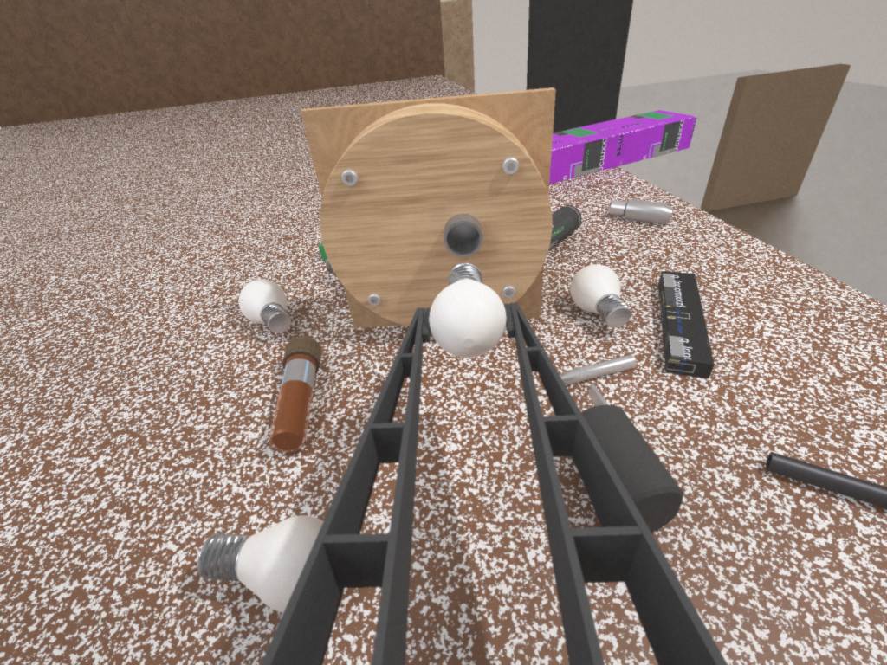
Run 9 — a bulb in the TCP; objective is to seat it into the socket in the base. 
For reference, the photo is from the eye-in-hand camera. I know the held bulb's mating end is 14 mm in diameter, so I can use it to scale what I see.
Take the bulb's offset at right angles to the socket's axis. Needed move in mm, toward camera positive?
4.7 mm
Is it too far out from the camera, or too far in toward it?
Too far out from the camera, 4.7 mm.
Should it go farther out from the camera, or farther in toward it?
Farther in toward the camera, 4.7 mm.
